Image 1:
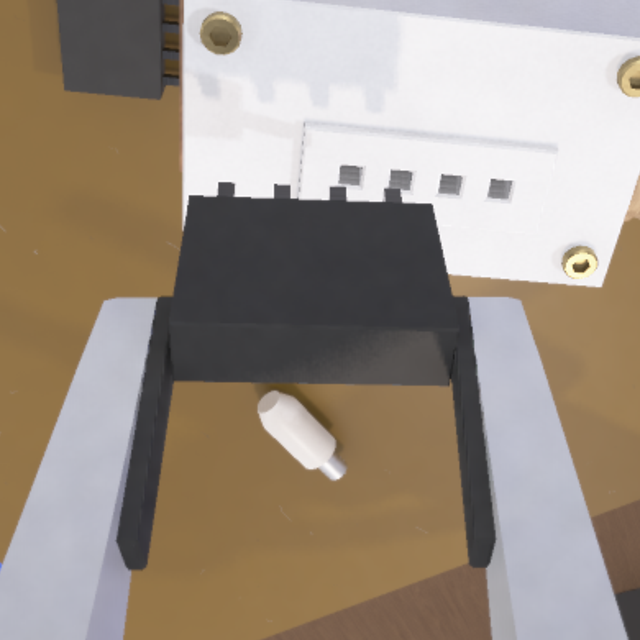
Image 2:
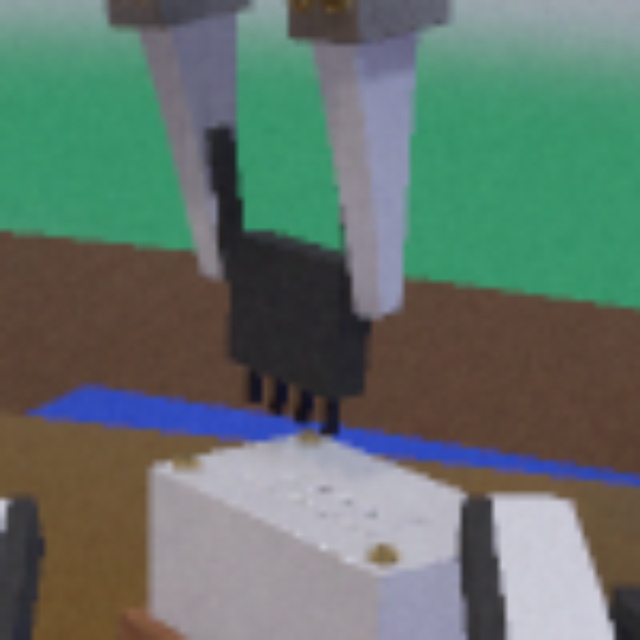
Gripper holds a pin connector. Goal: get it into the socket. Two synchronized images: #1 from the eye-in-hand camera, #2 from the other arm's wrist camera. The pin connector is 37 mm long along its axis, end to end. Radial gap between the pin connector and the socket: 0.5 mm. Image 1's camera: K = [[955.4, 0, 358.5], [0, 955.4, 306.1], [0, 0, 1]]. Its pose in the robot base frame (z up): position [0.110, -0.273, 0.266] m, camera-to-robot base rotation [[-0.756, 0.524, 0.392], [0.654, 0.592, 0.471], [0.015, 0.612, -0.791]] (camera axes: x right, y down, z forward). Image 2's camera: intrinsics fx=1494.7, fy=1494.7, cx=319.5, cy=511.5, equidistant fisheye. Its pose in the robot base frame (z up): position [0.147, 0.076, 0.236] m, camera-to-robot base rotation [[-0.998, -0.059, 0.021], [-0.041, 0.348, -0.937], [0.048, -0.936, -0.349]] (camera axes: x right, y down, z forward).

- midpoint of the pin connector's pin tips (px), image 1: (309, 192)
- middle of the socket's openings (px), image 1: (425, 183)
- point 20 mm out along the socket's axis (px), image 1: (435, 255)
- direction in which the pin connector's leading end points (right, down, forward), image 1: [-0.06, -0.61, 0.79]
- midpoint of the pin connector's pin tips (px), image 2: (290, 418)
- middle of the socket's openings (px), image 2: (334, 494)
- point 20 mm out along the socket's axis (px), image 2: (339, 398)
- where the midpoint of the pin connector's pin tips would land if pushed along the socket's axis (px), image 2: (288, 466)
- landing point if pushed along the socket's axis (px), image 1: (311, 157)
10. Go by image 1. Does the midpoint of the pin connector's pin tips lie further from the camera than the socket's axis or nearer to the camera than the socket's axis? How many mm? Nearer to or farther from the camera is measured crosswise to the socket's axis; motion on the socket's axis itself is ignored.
nearer, 5.8 mm
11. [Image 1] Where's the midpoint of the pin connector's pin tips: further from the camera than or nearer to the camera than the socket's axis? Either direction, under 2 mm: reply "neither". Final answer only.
nearer
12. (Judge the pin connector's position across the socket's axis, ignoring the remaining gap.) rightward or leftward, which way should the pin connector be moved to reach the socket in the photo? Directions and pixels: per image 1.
rightward
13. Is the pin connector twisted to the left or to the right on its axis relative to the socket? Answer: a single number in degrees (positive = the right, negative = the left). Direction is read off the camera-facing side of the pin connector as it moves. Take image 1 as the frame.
-2
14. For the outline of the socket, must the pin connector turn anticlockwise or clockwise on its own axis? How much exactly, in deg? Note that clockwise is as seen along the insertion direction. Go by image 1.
clockwise, 2°
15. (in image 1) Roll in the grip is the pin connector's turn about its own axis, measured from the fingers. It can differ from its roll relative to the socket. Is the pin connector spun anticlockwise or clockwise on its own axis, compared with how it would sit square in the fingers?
clockwise
